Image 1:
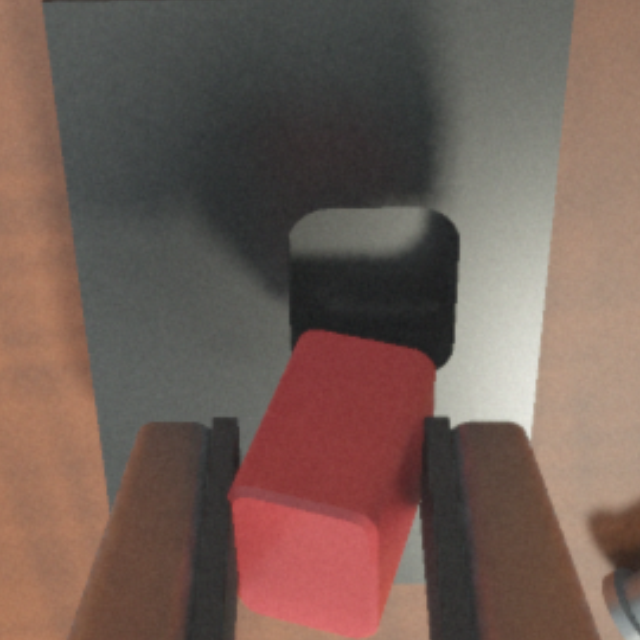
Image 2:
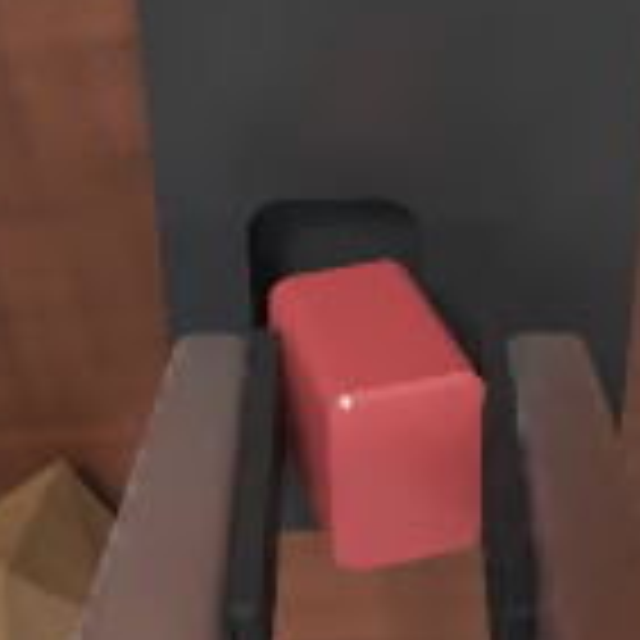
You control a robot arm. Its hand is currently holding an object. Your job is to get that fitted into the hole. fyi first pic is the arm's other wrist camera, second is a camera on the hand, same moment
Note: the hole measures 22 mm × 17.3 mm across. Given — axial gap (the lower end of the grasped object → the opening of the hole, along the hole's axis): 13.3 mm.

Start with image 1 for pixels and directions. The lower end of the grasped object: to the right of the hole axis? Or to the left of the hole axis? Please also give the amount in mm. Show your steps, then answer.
Leading end at (368, 401), hole at (372, 296)
Gap along the axis ≈ 13.3 mm
Pushed straight in, it lands at (363, 317)
Its miss has a component of 10.1 px to the left
Scale that way ≈ 9.67 px/mm
Offset = 10.1 / 9.67 = 1.0 mm
Answer: left, 1.0 mm
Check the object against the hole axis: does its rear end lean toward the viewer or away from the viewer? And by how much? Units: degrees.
away, 5 degrees
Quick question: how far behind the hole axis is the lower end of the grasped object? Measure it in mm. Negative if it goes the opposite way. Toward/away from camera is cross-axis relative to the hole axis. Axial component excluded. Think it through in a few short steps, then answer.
Image 1: leading end at (368, 401), hole at (372, 296)
Image 2: leading end at (340, 349), hole at (335, 289)
Let g be the gap along the axis, d the offset away from image 1's camera, and s the offset to the right in image 1
s ≈ -1.0 mm
In image 1 it looks 10.1 mm out along the axis: 0.6 g + 0.8 d = 10.1
In image 2 it looks 5.6 mm out along the axis: 0.58 g - 0.81 d + 0.09 s = 5.6
Solving: g = 13.4 mm, d = 2.6 mm
Answer: 2.6
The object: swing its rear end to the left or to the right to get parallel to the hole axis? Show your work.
Leading end at (368, 401)
20 mm back along its center line: (305, 561)
If it were straight, that would be at (376, 553)
The difference has a component of 71.5 px to the left
At about 11.5 px/mm, that's 71.5 / 11.5 = 6.2 mm
Its rear end leans asin(6.2 / 20) = 18° that way, so its leading end points to the right
Answer: right
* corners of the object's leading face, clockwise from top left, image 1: (306, 327), (431, 352), (426, 470), (311, 444)
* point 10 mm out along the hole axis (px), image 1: (376, 358)
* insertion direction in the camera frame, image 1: [0.03, -0.60, 0.80]
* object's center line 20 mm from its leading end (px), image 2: (407, 471)
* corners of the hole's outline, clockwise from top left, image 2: (244, 198), (421, 198), (419, 374), (255, 373)
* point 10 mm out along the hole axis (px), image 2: (332, 350)
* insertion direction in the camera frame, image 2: [0.05, -0.53, 0.84]
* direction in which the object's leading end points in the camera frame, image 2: [-0.26, -0.42, 0.87]
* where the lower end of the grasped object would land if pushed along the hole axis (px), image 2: (343, 268)
